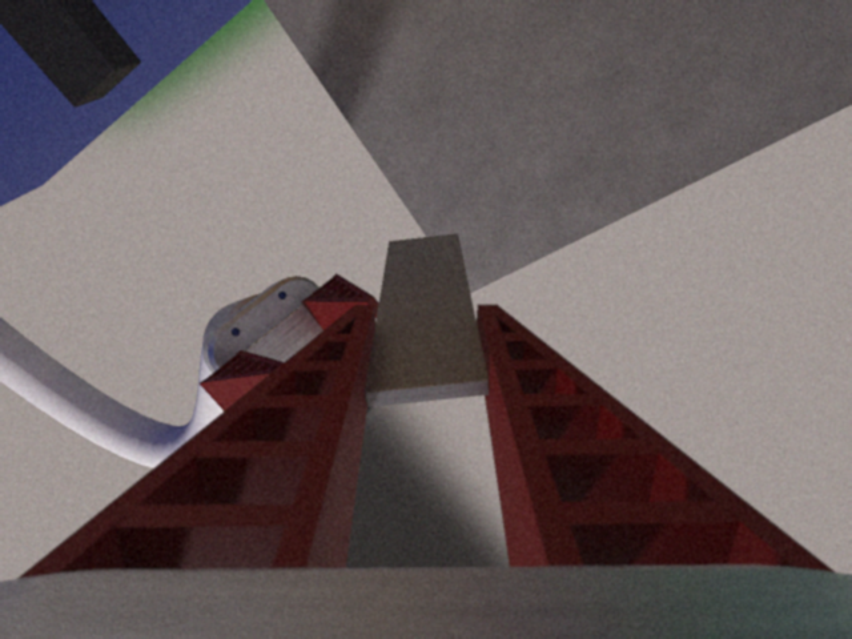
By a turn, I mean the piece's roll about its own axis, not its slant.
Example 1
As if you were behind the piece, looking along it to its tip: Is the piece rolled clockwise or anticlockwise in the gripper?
anticlockwise
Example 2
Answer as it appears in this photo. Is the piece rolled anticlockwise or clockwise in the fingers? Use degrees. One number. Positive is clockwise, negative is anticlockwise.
-6
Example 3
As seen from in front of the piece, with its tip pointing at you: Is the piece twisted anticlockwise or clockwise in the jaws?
clockwise
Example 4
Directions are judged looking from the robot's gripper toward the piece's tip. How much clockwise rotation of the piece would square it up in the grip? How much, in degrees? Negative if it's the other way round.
6
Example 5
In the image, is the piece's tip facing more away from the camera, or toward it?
away
